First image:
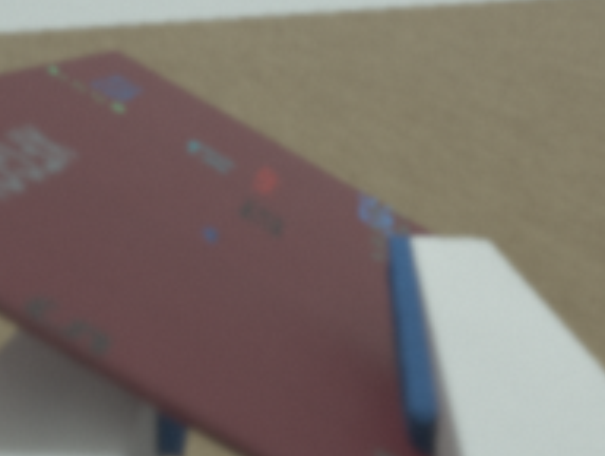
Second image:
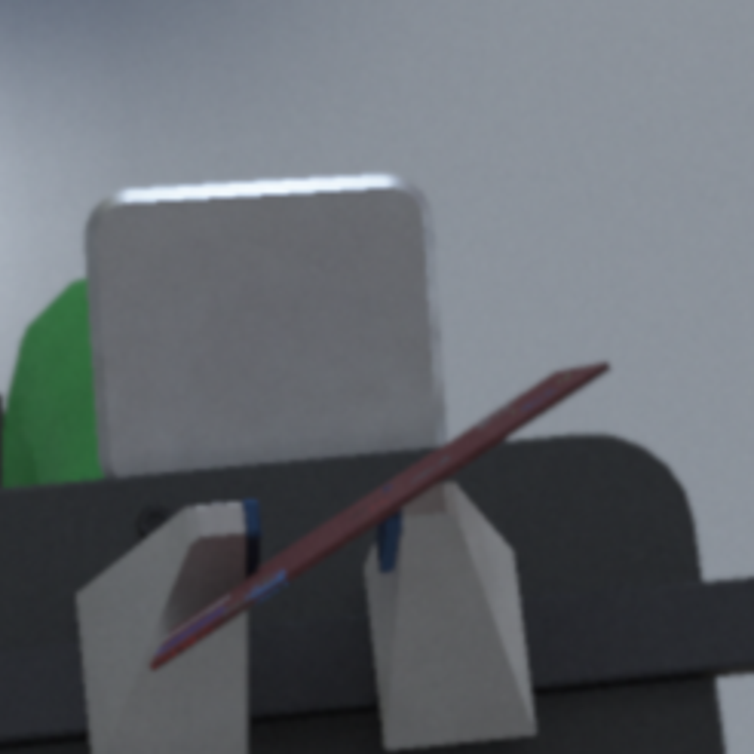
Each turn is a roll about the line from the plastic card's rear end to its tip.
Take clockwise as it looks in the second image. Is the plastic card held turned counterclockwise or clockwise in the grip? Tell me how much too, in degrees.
counterclockwise, 28°
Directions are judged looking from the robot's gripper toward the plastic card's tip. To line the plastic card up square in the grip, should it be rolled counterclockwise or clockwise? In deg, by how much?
counterclockwise, 28°
